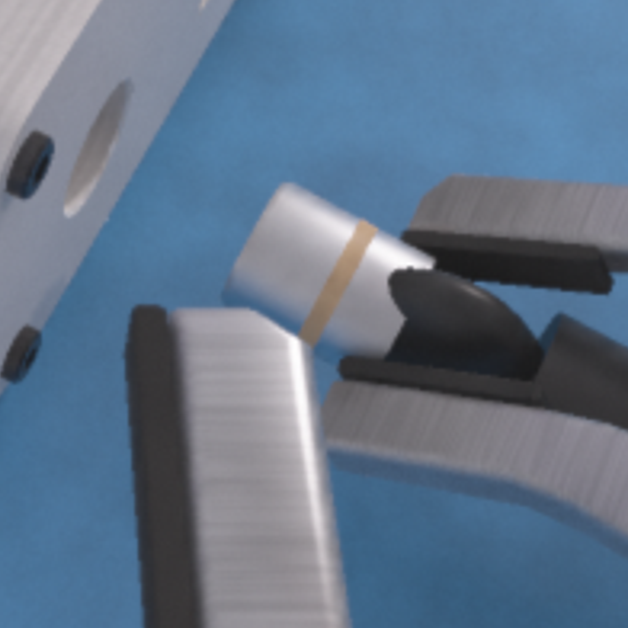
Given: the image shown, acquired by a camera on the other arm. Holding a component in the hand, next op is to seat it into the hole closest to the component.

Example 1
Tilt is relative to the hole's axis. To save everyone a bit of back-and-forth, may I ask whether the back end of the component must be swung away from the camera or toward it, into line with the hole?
Toward
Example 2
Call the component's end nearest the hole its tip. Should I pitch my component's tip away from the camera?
Yes.
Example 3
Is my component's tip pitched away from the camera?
No.
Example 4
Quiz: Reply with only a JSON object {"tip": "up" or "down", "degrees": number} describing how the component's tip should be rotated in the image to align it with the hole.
{"tip": "down", "degrees": 4.0}
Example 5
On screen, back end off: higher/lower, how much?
Lower, 4.0°
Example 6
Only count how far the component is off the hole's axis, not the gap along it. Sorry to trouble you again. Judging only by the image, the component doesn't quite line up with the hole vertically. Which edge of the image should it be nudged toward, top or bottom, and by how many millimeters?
Top, 1.8 mm
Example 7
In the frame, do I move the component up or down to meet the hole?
up
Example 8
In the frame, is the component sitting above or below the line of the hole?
Below
